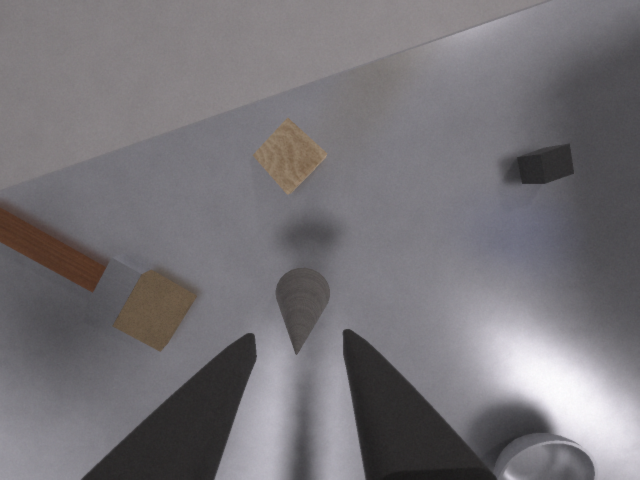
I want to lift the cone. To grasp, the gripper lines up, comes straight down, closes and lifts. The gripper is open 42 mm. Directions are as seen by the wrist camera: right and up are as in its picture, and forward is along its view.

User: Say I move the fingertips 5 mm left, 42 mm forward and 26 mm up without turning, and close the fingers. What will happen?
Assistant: The fingers miss it, and close on air.

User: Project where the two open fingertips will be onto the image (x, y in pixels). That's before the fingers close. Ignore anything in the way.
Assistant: [264, 279] and [329, 276]
